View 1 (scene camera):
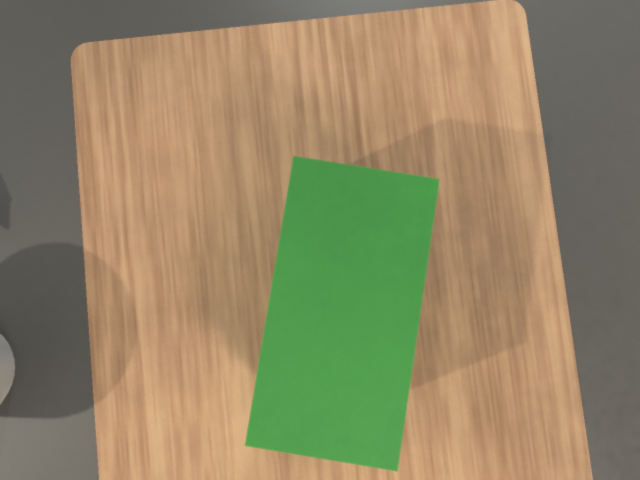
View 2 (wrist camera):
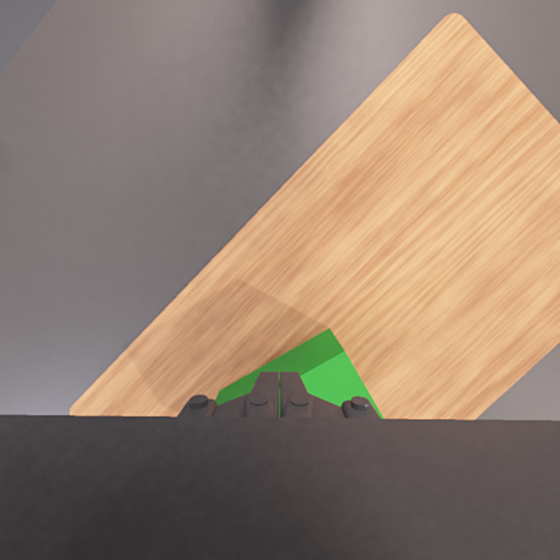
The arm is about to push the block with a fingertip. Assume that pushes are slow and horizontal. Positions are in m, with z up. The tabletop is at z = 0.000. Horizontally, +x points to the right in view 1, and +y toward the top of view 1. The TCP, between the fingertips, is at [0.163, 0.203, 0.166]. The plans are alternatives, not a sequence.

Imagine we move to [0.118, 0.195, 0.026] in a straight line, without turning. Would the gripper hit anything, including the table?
Yes.

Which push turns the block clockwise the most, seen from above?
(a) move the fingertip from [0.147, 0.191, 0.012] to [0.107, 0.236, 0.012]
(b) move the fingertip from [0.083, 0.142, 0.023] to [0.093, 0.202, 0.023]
(a)

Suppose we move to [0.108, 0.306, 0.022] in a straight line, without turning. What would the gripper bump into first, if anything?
The block
